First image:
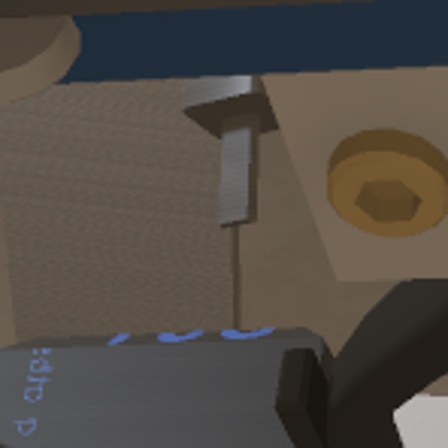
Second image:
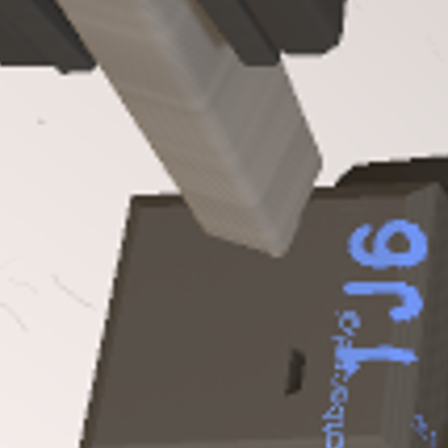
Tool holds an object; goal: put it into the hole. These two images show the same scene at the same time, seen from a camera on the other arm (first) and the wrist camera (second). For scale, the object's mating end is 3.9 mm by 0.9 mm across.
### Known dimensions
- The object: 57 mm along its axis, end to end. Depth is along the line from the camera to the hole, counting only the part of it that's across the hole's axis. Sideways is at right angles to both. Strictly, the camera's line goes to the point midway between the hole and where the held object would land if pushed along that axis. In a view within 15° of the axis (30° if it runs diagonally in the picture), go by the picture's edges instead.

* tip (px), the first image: (235, 223)
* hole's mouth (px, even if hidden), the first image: (148, 379)
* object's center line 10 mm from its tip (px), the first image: (239, 127)
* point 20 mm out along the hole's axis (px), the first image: (176, 196)
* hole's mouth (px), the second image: (296, 371)
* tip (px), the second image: (287, 238)
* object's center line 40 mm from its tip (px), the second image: (182, 36)
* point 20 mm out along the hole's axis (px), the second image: (215, 303)
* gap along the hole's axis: 14.5 mm
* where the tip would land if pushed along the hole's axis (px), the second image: (338, 291)
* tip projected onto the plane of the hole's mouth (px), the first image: (218, 361)
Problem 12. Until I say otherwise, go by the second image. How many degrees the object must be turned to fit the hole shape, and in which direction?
17° counterclockwise
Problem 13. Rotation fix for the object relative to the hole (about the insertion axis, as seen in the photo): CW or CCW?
CCW
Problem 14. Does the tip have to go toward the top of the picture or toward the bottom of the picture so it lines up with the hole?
down
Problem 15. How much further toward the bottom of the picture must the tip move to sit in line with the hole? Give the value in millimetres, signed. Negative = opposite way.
7.5
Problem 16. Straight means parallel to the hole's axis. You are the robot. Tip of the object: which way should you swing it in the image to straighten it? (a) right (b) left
a
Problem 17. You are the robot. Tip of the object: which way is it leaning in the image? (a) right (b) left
b
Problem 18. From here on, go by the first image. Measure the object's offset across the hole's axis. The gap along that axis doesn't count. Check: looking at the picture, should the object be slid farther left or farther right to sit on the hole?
Farther left
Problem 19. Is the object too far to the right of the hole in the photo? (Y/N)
Y
